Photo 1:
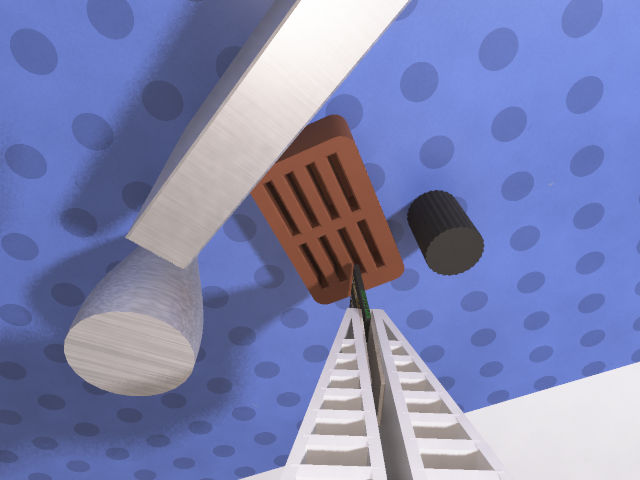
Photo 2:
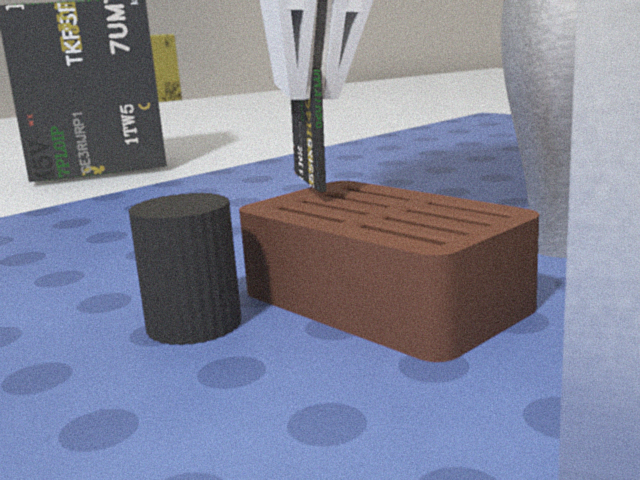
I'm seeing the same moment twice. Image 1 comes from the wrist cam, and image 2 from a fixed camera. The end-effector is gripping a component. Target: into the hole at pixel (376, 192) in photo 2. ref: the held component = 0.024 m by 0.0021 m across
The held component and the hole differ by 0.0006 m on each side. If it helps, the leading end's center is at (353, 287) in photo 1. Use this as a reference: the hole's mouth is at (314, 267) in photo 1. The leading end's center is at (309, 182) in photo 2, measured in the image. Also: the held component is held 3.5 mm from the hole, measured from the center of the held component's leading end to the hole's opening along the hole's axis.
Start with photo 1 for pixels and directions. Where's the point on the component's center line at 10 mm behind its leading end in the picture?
(356, 302)

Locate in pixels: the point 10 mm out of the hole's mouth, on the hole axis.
(316, 282)

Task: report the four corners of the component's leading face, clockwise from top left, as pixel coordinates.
(353, 264), (358, 264), (353, 309), (349, 309)

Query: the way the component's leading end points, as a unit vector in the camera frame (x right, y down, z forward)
[-0.07, -0.53, 0.84]

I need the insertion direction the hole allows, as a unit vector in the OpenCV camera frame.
[-0.08, -0.56, 0.82]

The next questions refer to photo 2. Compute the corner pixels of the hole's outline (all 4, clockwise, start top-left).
(340, 188), (348, 186), (415, 197), (407, 200)

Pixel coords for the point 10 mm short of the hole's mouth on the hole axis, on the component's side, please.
(375, 157)

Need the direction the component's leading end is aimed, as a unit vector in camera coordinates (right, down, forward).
[0.04, 0.95, 0.32]

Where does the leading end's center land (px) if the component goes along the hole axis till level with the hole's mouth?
(310, 194)

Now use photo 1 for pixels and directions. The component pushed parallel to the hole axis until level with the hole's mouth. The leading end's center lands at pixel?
(352, 282)

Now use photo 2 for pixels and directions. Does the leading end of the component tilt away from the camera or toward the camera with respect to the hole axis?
Away

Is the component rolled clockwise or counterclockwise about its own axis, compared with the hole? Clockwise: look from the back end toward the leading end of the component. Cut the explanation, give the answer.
Clockwise

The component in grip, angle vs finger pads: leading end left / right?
Right

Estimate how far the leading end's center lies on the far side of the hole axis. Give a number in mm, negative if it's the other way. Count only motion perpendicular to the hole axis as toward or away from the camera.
+2.2
